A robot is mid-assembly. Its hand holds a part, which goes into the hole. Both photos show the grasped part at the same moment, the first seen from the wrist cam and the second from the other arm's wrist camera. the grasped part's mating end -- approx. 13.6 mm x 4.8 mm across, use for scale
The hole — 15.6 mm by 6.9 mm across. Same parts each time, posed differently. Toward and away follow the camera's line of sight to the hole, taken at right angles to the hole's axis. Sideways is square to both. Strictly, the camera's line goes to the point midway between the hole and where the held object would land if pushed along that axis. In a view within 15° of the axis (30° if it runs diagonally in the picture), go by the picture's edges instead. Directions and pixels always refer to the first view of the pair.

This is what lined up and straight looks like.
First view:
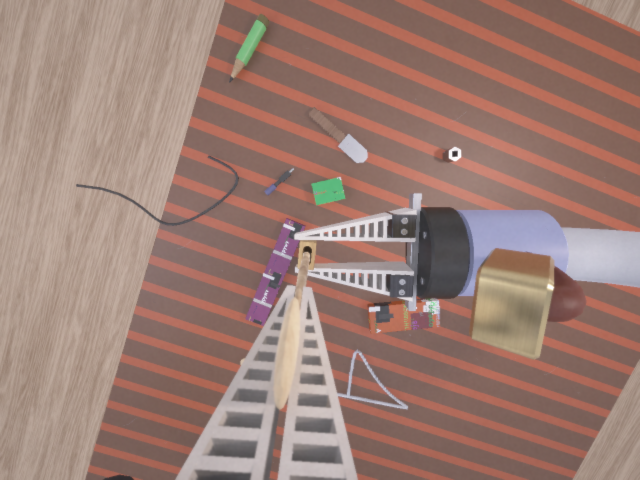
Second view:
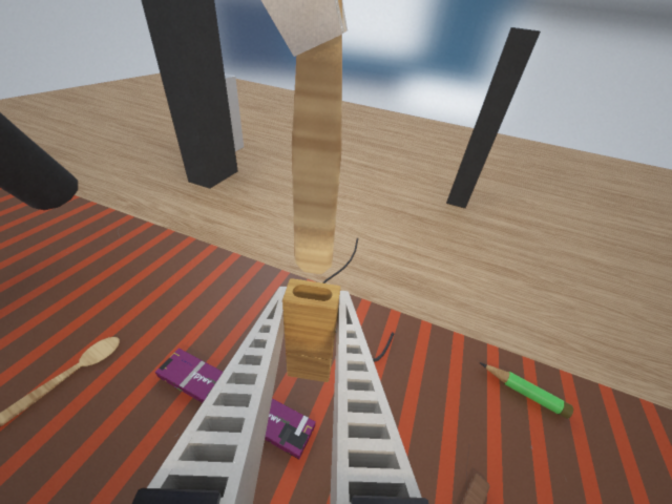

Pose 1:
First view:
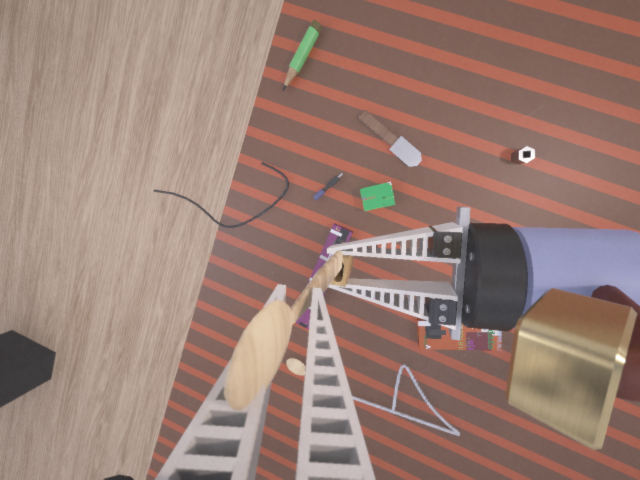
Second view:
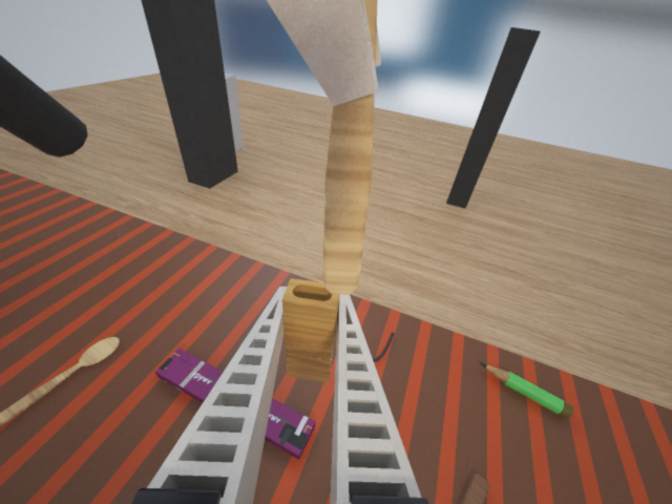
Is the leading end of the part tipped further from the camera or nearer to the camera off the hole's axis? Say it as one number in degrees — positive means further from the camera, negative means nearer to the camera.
-3
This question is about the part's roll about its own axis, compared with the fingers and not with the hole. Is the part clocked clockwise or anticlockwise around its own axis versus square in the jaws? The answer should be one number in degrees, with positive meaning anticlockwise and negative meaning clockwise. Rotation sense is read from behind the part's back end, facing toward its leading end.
6
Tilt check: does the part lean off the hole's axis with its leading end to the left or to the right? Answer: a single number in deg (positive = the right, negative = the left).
3
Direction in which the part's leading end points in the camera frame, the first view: [0.26, -0.18, 0.95]
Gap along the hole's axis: 0.0033 m

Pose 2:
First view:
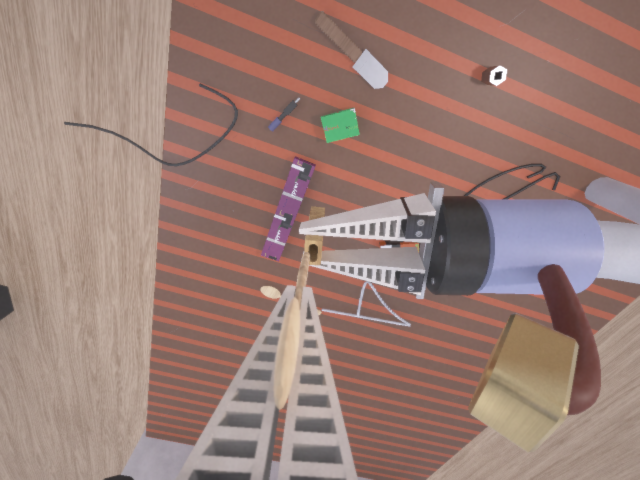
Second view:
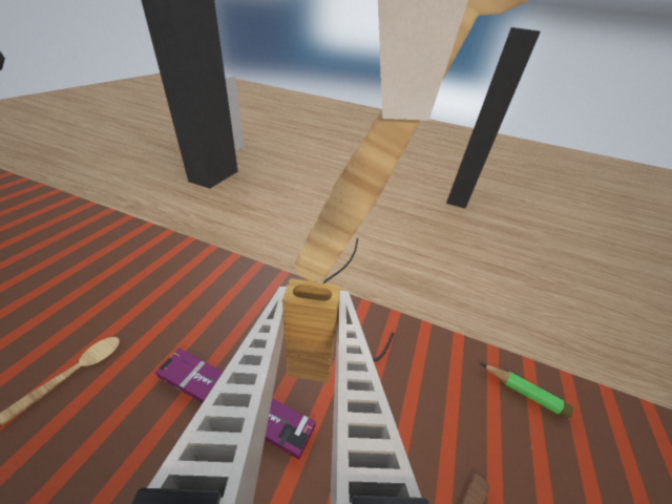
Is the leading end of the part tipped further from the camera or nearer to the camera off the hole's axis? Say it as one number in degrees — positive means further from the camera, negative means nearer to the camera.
21
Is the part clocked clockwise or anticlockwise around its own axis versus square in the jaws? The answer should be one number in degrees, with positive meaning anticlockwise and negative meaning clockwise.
0
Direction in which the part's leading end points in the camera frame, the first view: [-0.03, -0.16, 0.99]
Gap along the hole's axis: 0.0042 m
